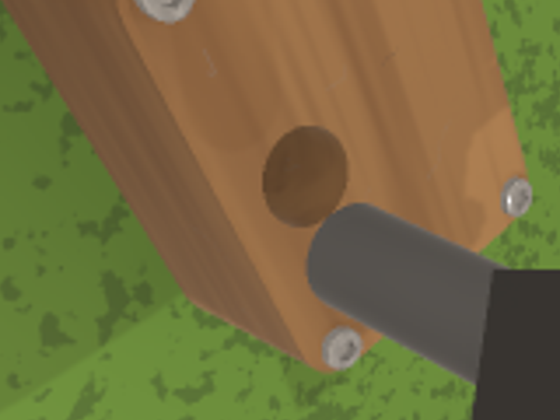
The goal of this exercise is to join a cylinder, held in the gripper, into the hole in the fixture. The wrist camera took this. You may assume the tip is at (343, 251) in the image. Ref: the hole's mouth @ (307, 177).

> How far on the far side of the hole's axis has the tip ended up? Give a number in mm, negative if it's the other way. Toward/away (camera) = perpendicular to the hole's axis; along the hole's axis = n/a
-6.6
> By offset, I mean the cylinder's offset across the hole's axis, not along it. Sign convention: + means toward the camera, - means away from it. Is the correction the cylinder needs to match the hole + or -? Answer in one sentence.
The correction is -.
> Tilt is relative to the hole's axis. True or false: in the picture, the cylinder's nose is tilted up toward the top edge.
True
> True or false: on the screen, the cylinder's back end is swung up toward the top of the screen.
False
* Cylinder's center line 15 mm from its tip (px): (424, 292)
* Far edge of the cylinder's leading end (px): (372, 262)
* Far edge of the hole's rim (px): (343, 194)
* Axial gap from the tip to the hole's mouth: 18.9 mm
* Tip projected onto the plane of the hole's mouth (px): (251, 211)
